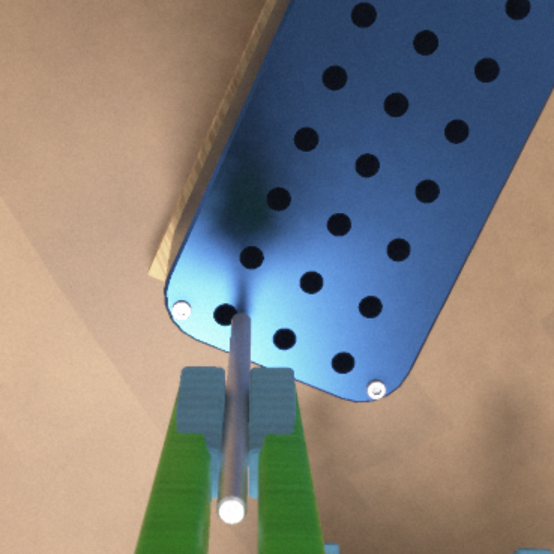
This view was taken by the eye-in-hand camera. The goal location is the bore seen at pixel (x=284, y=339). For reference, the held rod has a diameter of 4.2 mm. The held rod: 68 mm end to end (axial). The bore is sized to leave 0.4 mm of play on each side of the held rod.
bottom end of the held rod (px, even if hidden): (241, 321)
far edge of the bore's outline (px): (285, 350)
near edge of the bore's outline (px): (283, 327)
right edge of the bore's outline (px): (296, 337)
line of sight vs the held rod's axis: 22°
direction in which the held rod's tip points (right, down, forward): [0.02, -0.20, 0.98]
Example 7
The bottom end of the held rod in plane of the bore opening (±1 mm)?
yes
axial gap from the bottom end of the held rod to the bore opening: 0.2 mm
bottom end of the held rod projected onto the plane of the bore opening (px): (241, 321)
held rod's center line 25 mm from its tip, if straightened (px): (244, 374)
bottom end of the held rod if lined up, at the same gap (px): (284, 339)
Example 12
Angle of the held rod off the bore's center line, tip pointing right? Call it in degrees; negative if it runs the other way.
2
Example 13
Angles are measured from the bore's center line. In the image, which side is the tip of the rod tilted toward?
Right
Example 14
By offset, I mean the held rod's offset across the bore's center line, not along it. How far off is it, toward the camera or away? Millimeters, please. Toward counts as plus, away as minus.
+5.0 mm
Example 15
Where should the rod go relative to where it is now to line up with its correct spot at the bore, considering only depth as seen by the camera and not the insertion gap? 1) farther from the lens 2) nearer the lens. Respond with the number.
1
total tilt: 2°
